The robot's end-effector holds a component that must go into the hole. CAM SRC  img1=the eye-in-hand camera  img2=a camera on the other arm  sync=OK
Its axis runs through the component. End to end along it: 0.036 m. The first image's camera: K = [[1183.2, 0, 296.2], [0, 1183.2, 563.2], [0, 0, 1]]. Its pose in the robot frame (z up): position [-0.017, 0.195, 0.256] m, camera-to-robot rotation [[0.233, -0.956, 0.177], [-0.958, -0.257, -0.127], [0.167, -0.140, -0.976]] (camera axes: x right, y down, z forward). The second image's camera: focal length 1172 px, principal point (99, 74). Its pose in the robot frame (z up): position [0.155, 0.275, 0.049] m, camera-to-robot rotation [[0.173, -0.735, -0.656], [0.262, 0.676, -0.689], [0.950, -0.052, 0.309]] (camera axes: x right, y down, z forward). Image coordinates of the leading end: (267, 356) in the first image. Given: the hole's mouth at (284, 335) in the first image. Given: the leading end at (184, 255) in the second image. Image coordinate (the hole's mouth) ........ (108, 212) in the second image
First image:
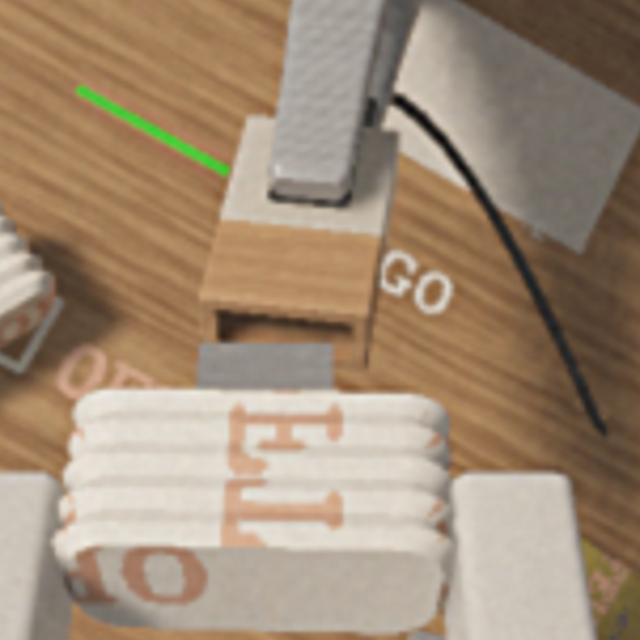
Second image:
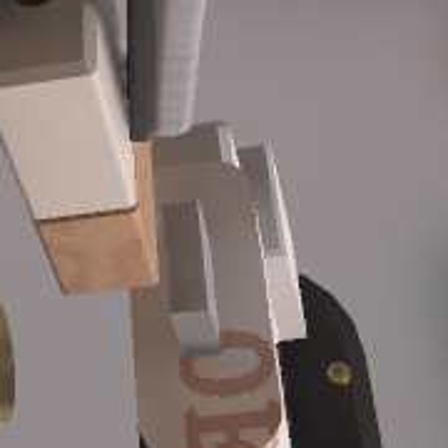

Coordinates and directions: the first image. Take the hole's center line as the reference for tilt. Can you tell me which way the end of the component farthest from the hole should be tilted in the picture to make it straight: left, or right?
Left
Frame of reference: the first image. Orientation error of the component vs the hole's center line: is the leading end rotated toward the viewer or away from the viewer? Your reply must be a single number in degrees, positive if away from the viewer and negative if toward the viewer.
1
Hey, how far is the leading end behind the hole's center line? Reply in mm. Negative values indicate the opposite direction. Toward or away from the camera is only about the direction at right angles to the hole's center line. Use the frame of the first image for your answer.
-8.1
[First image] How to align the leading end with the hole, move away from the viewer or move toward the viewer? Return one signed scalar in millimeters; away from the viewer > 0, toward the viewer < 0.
8.1
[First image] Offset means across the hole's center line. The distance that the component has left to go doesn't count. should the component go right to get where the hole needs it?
yes
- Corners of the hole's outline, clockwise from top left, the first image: (214, 308), (353, 324), (351, 361), (217, 346)
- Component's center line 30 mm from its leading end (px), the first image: (257, 548)
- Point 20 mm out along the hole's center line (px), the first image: (260, 445)
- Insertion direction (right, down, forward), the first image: [0.15, -0.84, 0.53]
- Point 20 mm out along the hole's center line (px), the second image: (134, 293)
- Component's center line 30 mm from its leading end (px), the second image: (210, 339)
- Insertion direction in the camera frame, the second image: [-0.19, -0.66, -0.72]
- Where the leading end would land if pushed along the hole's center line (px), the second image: (171, 205)
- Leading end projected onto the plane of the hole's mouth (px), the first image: (281, 292)
